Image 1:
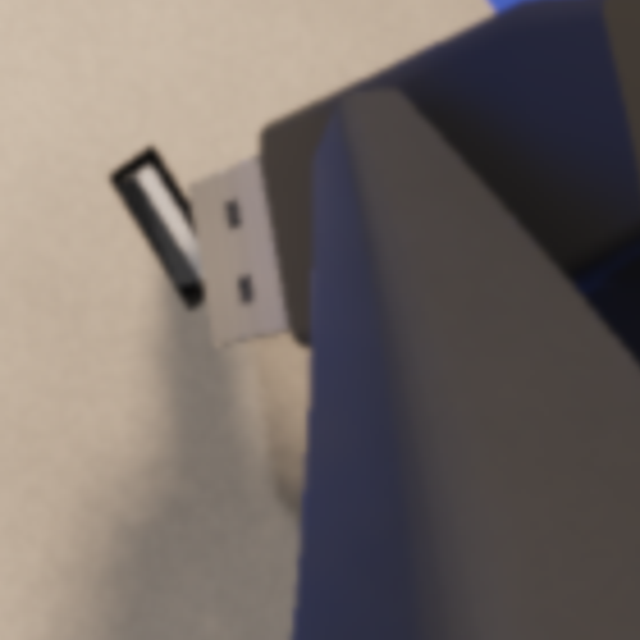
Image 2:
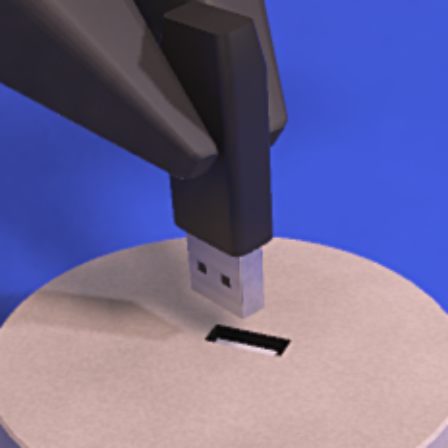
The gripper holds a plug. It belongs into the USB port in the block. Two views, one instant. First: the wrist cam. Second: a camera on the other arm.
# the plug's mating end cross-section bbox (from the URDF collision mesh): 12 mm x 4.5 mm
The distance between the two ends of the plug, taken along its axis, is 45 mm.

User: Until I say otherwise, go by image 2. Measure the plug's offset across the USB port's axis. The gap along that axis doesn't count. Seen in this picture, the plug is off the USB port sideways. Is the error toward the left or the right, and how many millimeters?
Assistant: Toward the left, 3 mm

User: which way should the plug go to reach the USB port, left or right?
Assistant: right
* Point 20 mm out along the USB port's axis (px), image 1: (299, 181)

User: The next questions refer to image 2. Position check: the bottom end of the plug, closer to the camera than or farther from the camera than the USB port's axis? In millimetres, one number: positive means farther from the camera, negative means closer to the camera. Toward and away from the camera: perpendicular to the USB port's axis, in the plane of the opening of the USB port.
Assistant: 2

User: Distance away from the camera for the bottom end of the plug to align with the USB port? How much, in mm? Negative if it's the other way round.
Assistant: -2
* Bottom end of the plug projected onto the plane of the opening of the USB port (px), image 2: (228, 332)
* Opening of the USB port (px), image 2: (247, 340)

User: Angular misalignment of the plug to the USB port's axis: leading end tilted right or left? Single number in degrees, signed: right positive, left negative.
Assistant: 2

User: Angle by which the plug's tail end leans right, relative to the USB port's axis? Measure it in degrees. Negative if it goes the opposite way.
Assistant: -2

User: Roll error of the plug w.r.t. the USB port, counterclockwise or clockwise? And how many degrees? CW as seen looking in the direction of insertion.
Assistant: Clockwise, 25°

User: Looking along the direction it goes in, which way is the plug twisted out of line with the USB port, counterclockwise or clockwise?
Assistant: It's twisted 25° clockwise out of line.
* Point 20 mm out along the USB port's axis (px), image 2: (246, 224)

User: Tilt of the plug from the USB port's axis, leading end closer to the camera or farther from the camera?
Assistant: Farther

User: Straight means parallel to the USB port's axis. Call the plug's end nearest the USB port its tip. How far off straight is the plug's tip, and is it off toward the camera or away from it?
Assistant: 4°, away from the camera
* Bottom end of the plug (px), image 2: (227, 298)
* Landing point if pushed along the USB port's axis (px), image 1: (188, 271)
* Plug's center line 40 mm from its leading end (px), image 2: (210, 51)
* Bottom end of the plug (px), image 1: (224, 261)
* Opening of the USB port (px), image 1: (171, 227)
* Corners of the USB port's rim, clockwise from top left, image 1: (105, 176), (152, 142), (236, 277), (189, 314)
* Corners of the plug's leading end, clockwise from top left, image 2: (190, 289), (212, 277), (265, 308), (243, 321)
